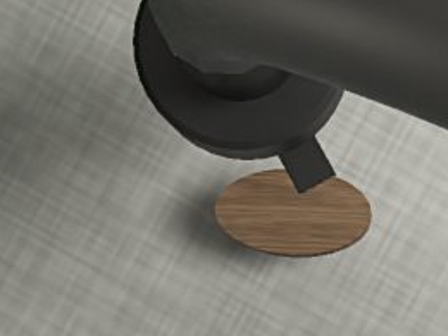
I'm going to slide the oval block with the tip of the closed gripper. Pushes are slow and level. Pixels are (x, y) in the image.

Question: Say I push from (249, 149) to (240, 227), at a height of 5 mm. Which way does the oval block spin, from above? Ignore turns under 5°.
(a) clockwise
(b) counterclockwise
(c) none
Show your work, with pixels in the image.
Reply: In the image, it goes mostly down.
The center of mass is at (294, 214).
The push's line passes left of the center of mass.
Pushing down, left of the center of mass, turns it counterclockwise.
Answer: b
